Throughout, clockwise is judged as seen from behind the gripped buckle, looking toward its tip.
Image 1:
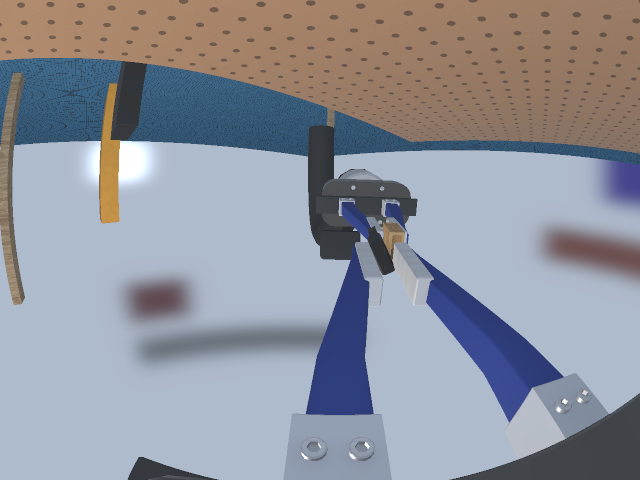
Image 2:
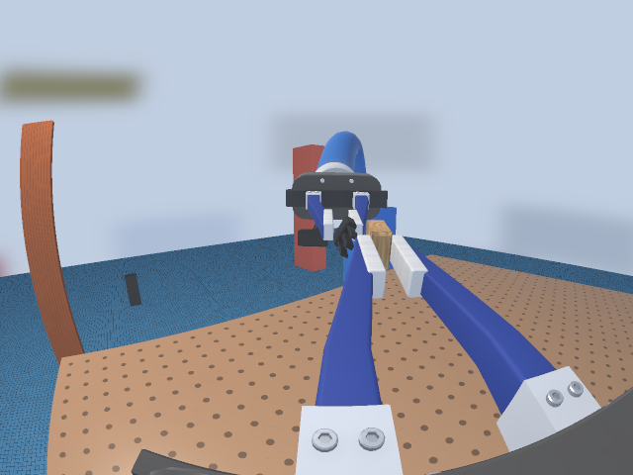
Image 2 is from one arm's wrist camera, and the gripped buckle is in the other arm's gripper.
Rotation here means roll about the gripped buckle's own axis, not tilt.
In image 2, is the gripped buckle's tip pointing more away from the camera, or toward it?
Toward
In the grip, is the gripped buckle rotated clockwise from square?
No
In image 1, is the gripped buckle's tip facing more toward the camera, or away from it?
Away
